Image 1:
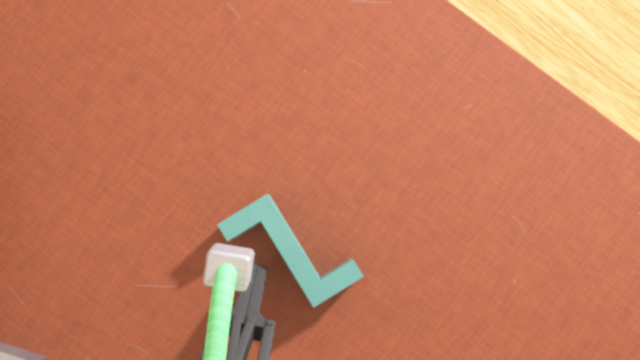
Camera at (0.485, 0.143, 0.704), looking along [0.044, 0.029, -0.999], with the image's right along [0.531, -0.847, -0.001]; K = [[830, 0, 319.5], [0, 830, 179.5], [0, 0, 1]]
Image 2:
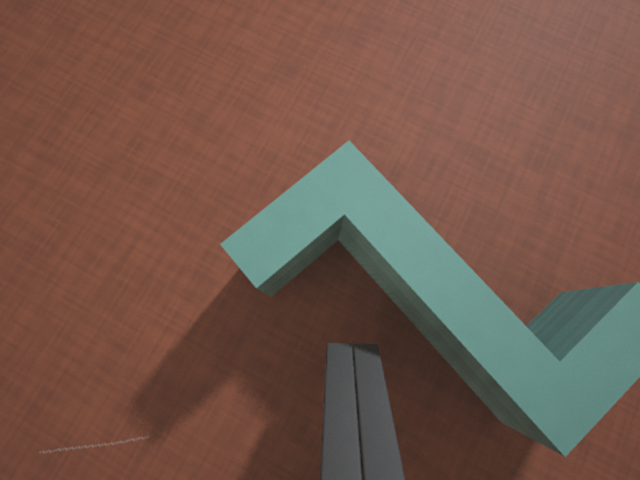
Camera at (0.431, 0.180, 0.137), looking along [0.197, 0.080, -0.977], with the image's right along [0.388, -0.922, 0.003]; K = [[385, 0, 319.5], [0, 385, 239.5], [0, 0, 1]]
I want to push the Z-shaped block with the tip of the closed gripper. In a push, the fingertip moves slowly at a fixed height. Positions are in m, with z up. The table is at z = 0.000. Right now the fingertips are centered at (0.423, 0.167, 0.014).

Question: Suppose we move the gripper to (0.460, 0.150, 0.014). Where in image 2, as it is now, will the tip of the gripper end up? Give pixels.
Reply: (442, 277)

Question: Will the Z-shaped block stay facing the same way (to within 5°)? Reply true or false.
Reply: true

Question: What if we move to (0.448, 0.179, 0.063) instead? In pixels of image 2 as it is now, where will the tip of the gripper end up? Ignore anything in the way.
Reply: (358, 244)

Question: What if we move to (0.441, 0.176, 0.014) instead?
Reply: (345, 298)

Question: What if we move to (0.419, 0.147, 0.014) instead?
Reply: (407, 406)

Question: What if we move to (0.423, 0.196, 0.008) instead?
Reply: (266, 326)

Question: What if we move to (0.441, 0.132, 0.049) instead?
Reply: (541, 365)
